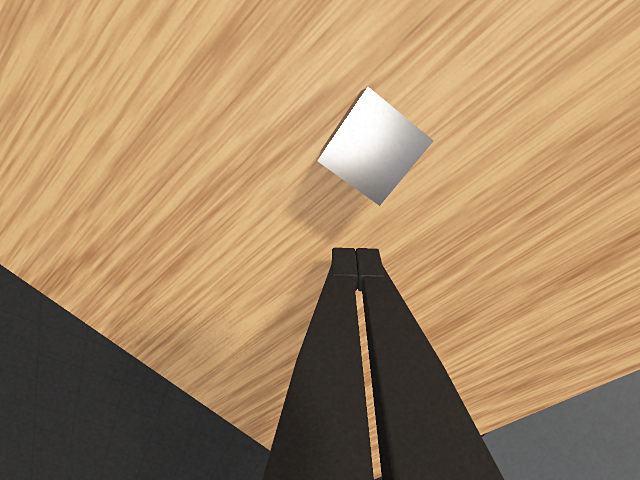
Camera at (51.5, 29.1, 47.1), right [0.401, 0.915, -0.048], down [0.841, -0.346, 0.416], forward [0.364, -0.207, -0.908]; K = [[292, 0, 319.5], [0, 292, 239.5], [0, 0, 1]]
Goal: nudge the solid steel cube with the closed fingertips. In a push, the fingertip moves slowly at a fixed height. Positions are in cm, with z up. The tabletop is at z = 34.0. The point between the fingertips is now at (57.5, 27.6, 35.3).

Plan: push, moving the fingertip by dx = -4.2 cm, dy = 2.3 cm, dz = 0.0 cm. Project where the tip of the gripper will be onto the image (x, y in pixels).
(373, 145)

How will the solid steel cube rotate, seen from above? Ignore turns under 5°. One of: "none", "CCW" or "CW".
CCW

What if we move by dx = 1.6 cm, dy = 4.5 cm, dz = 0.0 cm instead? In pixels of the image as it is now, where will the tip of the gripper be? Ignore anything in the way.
(463, 250)
